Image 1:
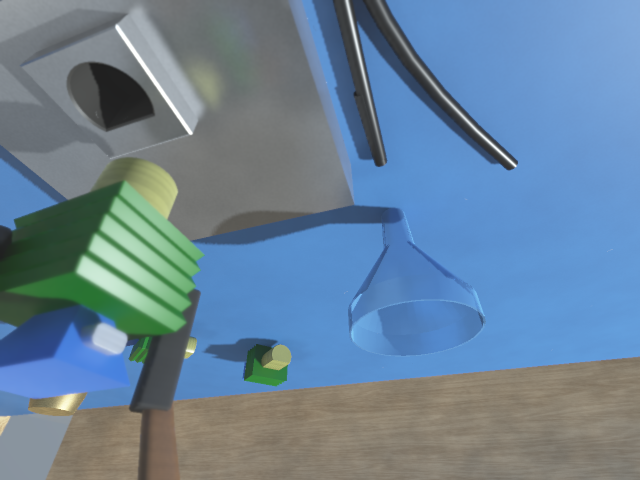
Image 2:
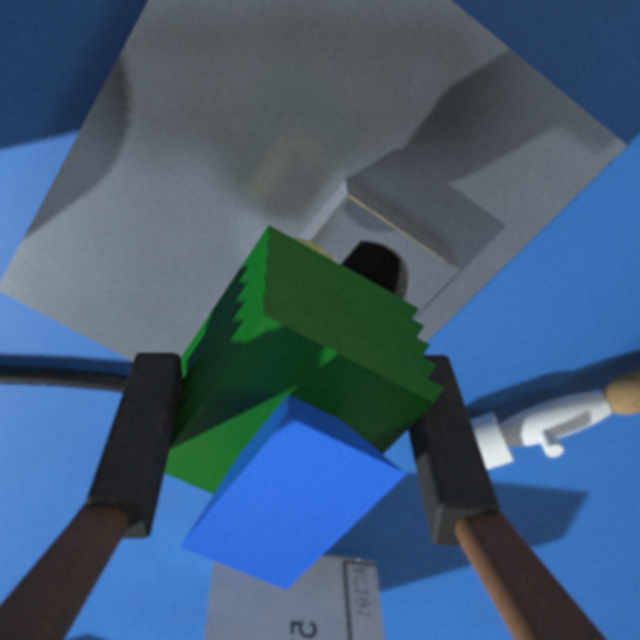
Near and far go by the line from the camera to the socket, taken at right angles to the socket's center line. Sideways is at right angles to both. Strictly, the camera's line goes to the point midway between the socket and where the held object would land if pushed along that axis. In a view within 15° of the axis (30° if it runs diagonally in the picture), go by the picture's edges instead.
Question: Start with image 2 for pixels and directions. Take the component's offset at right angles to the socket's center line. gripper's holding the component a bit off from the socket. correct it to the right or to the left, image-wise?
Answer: to the right
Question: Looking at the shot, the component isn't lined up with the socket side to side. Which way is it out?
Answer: Left
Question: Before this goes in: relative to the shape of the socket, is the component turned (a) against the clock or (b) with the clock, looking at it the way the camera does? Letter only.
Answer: a
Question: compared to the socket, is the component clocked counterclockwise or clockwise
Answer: counterclockwise
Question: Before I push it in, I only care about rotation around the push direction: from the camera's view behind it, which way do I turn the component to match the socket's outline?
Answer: Clockwise
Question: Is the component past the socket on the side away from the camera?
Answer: No
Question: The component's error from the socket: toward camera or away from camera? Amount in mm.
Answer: Toward camera, 10.9 mm.
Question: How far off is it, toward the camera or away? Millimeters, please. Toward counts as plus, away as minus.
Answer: +10.9 mm
